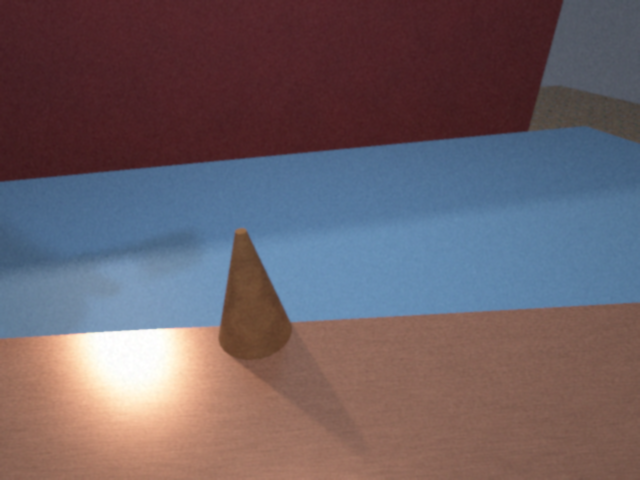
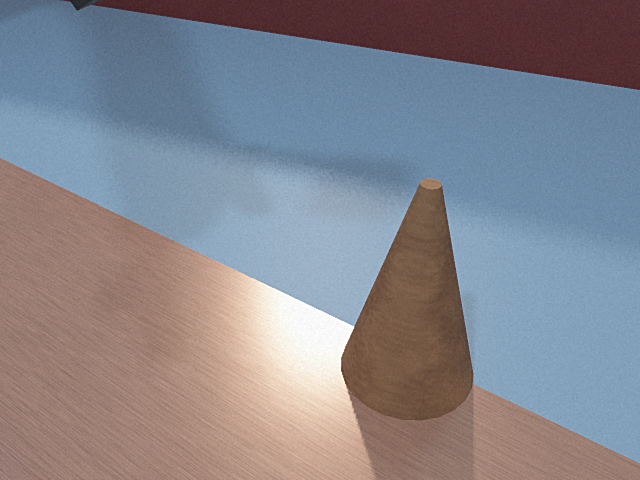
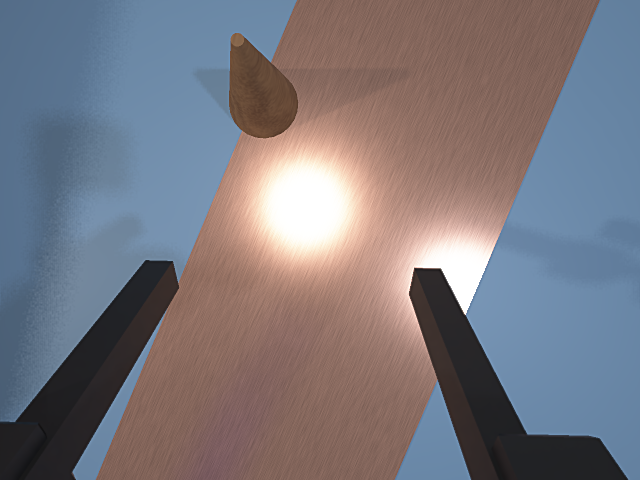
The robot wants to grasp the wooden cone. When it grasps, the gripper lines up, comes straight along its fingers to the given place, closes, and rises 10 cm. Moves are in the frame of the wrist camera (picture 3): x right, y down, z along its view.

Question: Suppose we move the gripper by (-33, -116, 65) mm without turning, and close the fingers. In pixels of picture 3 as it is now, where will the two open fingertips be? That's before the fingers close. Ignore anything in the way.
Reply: (166, 58) and (322, 63)

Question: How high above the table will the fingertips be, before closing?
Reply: 60 mm

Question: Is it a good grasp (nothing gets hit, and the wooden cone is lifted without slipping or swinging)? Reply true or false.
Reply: true

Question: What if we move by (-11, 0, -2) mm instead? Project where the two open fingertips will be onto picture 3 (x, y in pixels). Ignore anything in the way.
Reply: (144, 275) and (383, 281)

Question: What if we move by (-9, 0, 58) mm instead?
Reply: (205, 263) and (365, 267)

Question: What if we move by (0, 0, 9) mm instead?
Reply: (185, 272) and (405, 278)

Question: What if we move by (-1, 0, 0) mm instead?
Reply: (173, 274) and (408, 280)

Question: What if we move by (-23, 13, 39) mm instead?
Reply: (163, 291) and (343, 296)

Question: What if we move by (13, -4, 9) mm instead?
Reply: (217, 262) and (437, 268)

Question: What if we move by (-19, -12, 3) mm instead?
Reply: (129, 242) and (359, 249)
